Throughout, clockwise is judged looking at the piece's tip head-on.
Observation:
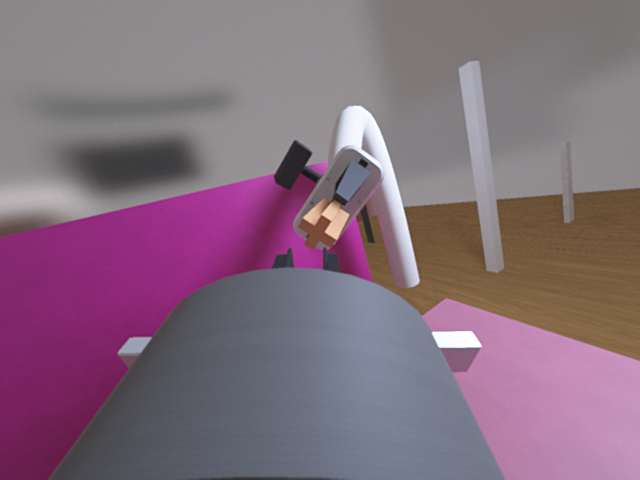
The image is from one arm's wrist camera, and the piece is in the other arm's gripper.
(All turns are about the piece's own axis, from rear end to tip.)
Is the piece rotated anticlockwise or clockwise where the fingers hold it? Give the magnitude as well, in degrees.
Anticlockwise, 3°

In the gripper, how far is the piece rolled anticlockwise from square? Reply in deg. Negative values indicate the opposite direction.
3
